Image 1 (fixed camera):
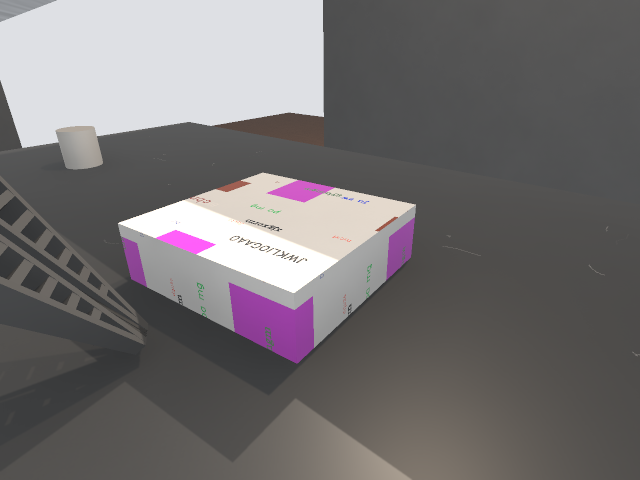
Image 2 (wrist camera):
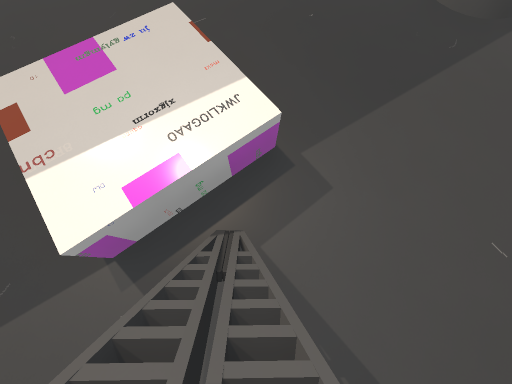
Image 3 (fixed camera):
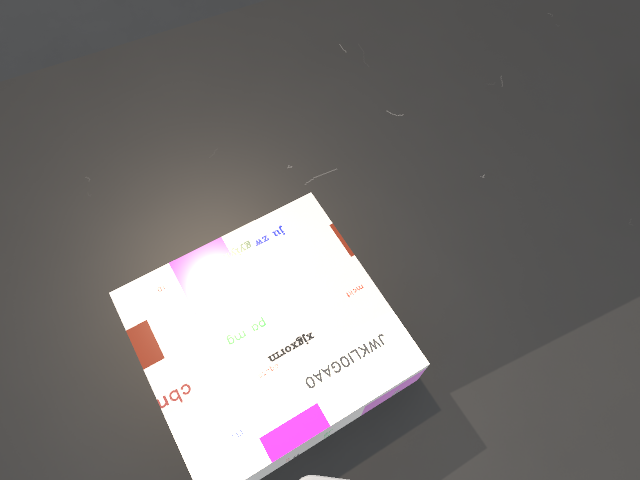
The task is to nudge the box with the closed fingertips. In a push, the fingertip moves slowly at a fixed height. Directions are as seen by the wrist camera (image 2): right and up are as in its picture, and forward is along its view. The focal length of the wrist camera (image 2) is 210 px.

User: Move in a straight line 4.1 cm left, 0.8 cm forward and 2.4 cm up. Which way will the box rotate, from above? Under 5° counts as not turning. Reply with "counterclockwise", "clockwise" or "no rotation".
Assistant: clockwise
